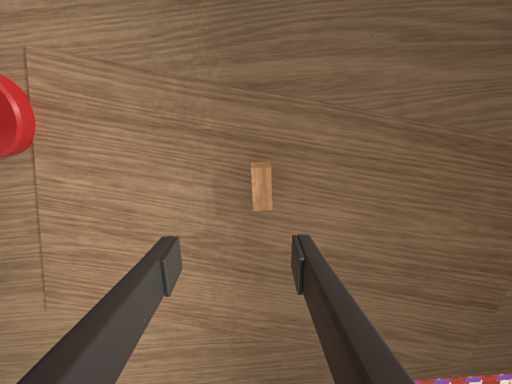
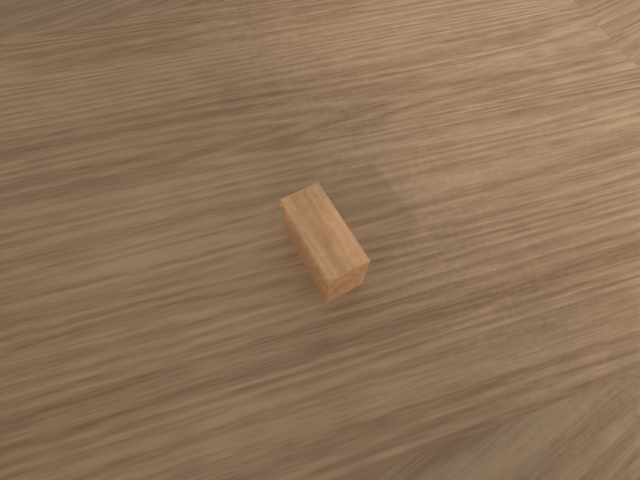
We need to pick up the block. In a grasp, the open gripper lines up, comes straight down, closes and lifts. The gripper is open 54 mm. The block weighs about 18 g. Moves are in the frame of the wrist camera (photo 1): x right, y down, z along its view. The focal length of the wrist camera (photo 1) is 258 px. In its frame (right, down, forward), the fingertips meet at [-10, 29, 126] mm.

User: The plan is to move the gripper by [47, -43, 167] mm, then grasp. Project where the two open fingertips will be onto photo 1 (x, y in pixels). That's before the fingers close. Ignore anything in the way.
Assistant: [264, 179] and [312, 179]

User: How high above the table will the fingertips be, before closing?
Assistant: 8 mm

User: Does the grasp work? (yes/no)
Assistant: no
